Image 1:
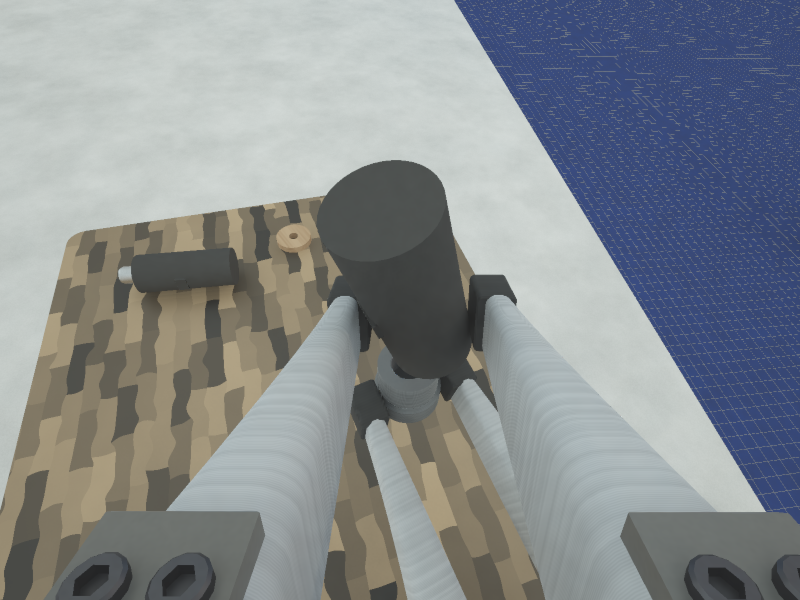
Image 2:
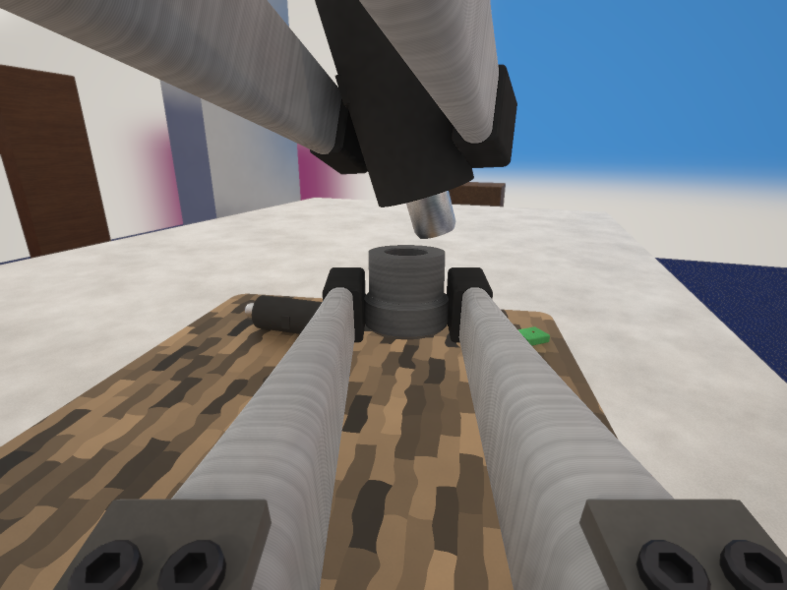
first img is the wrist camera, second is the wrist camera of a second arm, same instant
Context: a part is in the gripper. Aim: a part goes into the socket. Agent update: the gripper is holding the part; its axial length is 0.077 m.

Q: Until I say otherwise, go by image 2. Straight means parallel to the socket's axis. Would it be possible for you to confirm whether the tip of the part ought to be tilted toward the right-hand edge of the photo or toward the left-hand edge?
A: It ought to be tilted toward the left-hand edge.
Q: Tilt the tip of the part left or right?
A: Left
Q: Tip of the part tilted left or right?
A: Right
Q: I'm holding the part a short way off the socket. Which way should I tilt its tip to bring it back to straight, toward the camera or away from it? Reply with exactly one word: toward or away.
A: toward
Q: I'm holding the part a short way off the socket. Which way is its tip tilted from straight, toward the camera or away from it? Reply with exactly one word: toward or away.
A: away
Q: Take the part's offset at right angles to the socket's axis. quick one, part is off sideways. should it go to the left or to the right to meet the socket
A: to the left
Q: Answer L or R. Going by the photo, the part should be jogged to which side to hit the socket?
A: L
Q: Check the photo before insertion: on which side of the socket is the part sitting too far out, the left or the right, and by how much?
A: The right, 8.8 mm
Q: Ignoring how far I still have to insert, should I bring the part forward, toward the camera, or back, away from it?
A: I should bring it back.
